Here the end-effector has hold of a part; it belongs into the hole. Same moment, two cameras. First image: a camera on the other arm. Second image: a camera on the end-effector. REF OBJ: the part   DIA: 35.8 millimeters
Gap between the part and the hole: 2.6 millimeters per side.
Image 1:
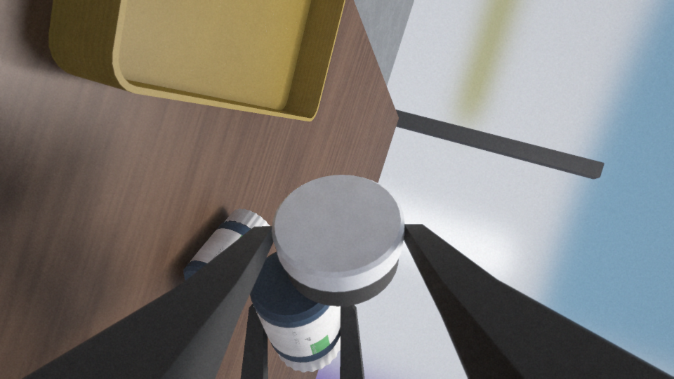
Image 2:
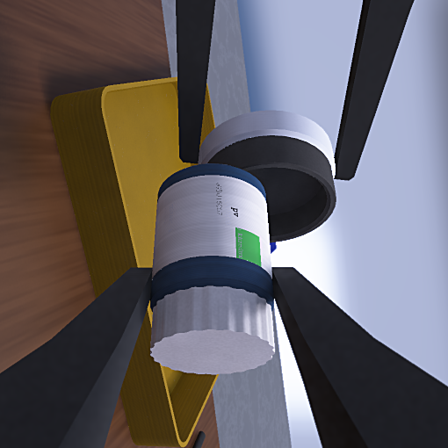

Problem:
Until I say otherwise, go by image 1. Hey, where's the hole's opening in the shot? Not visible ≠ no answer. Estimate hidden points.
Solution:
(341, 255)
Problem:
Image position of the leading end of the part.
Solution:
(291, 279)
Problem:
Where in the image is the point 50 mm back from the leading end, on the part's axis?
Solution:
(307, 333)
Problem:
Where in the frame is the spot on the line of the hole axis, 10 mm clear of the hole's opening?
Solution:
(343, 268)
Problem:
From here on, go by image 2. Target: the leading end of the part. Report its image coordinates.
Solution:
(211, 194)
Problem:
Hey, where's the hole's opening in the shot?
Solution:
(268, 207)
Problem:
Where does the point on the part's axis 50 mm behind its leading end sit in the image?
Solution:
(212, 336)
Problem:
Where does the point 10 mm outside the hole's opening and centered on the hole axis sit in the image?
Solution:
(270, 231)
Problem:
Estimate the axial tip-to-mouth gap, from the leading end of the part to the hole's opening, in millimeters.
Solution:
2.4 mm
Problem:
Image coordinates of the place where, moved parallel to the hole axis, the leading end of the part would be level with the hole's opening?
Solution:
(211, 188)
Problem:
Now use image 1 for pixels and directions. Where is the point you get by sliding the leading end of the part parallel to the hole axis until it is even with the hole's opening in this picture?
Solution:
(290, 276)
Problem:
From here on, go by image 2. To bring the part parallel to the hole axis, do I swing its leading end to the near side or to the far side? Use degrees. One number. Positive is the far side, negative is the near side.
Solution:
0
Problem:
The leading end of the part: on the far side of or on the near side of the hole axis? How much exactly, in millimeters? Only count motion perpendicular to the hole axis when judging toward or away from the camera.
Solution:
near side, 12.1 mm
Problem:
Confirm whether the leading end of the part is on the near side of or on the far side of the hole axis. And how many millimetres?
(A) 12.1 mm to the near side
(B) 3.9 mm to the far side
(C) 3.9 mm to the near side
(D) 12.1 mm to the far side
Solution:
A
